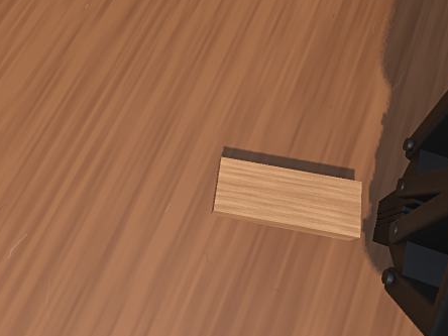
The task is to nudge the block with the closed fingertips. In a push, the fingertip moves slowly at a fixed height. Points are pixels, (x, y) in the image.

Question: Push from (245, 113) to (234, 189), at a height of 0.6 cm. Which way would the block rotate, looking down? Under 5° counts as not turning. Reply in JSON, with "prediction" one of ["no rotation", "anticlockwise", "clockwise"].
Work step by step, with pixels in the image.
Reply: In the image, it goes mostly down.
The center of mass is at (285, 198).
The push's line passes left of the center of mass.
Pushing down, left of the center of mass, turns it counterclockwise.
Answer: {"prediction": "anticlockwise"}
